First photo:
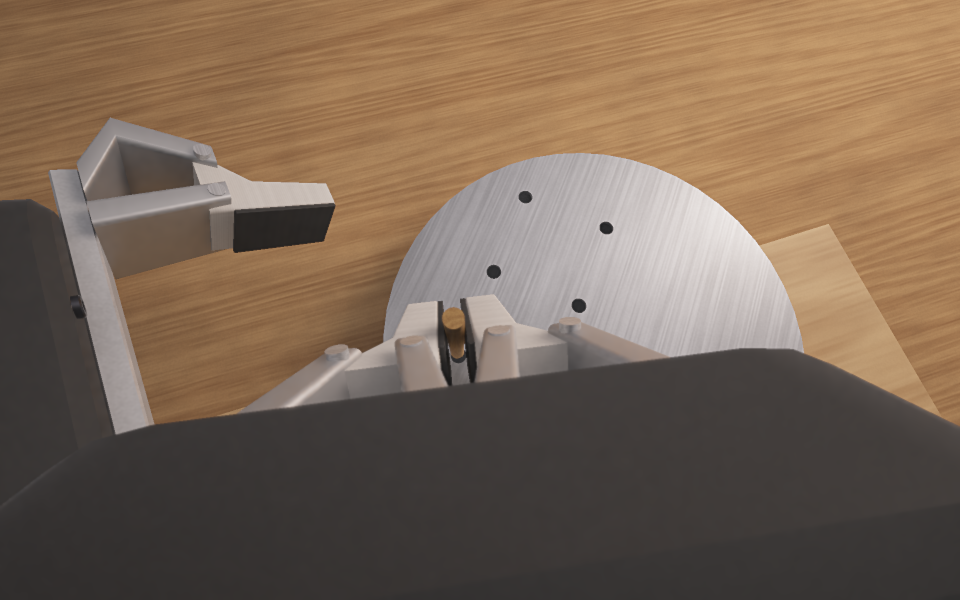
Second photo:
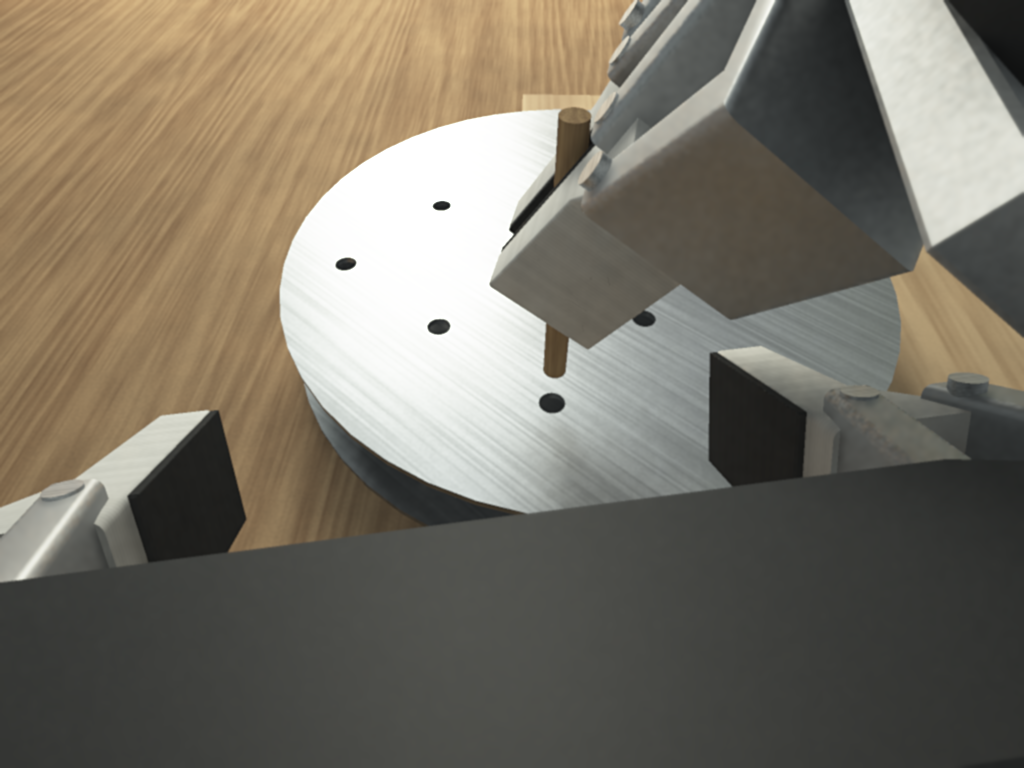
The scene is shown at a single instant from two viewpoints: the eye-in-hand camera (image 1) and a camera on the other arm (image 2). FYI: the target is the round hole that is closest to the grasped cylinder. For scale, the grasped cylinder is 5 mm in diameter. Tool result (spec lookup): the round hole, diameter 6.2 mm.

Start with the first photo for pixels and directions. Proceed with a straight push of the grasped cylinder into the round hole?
Yes. It's lined up and straight, so slide it straight in.
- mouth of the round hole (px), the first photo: (458, 355)
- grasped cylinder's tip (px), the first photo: (457, 351)
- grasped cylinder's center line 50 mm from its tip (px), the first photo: (454, 324)
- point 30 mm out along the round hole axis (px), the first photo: (457, 344)
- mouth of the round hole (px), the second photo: (551, 403)
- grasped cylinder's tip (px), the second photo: (554, 369)
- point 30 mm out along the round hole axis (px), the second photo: (559, 308)
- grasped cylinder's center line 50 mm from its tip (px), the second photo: (571, 160)
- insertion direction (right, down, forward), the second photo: [0.00, 0.64, 0.76]
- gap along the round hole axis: 12.0 mm
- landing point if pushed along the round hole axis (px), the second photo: (551, 404)
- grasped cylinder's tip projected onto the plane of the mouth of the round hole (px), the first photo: (457, 355)
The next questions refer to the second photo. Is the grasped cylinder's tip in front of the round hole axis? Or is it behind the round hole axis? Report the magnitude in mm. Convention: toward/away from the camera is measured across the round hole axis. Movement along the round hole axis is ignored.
in front, 0.3 mm
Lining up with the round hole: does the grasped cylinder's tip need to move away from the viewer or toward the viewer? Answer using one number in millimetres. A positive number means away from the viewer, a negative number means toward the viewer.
0.3
